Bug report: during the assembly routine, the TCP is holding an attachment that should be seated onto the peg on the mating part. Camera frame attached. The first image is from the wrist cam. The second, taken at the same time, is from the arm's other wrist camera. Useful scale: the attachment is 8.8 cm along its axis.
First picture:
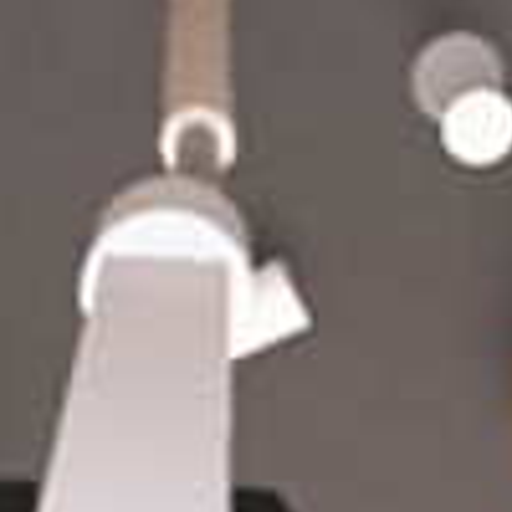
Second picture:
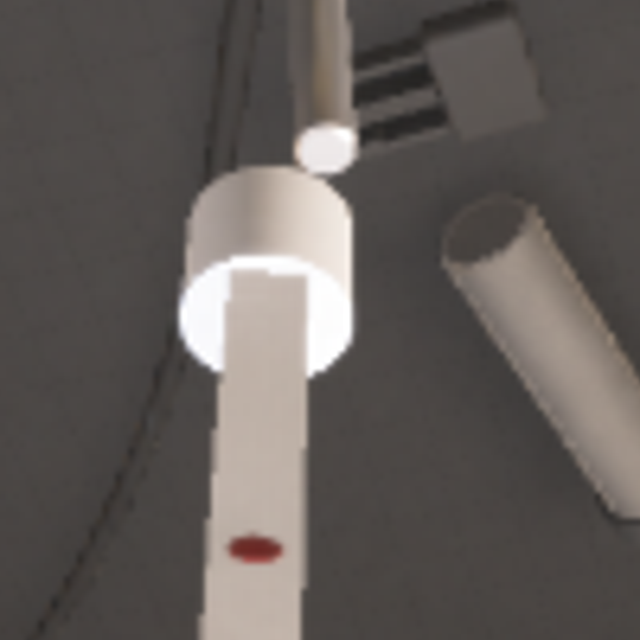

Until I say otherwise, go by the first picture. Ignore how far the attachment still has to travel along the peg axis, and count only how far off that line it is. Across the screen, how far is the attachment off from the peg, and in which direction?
2.8 mm to the left

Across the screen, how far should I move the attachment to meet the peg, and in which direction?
2.8 mm to the right

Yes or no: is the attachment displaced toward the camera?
Yes

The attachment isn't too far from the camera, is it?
No, it isn't.

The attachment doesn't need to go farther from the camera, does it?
Yes, it does.

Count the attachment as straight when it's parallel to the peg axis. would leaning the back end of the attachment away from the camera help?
yes
